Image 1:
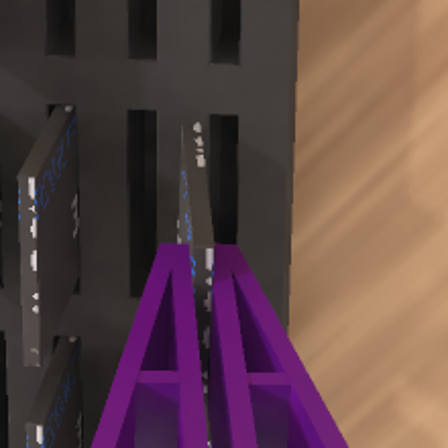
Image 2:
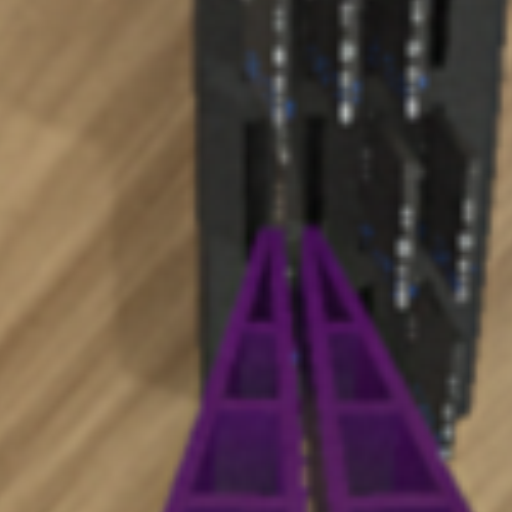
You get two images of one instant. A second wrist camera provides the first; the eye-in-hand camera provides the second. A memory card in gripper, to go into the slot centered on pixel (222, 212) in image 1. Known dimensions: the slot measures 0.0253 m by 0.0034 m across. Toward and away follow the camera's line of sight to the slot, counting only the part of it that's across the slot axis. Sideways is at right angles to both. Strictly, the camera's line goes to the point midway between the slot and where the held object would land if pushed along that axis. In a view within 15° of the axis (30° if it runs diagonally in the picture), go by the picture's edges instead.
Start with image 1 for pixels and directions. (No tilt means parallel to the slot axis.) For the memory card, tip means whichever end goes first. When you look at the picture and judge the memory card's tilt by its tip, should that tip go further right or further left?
The tip should go further right.

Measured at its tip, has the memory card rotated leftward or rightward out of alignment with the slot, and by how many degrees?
Leftward, 10°

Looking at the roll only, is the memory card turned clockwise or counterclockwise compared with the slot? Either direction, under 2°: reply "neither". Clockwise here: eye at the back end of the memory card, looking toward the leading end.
neither

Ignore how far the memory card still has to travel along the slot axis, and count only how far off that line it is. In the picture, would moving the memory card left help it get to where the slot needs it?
No
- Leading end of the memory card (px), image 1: (187,213)
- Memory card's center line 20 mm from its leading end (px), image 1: (194,294)
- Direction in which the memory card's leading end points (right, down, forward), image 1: [0.02, -0.36, 0.93]
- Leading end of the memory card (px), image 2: (282,199)
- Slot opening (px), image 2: (255,194)
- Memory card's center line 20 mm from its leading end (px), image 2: (287,259)
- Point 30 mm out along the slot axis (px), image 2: (296,286)
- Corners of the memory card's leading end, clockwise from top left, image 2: (278,129), (291,129), (285,265), (273,265)
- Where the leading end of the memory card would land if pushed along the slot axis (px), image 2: (279,194)
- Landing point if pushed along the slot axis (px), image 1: (189,207)
